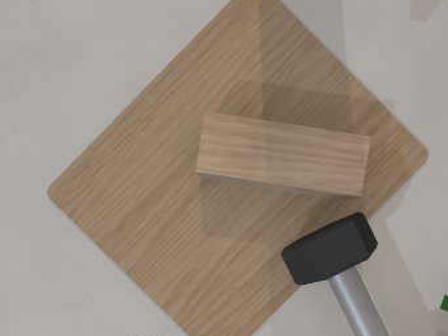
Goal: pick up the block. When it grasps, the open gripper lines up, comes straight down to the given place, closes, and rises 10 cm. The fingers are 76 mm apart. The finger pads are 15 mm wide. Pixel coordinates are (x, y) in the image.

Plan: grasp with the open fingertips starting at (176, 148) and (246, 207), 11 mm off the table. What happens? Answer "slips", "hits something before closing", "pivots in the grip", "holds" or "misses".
slips
